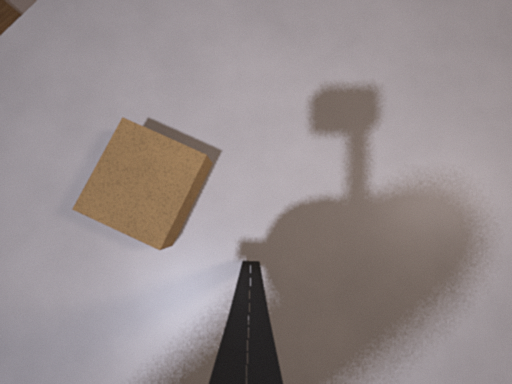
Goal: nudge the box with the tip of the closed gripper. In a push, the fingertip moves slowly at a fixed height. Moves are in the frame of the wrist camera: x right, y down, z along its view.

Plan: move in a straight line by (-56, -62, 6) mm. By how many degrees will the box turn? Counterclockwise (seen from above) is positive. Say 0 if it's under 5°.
17

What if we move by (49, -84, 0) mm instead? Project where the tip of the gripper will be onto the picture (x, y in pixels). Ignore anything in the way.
(318, 148)

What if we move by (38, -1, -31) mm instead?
(314, 278)

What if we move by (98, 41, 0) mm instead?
(385, 320)

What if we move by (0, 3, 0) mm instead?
(250, 268)
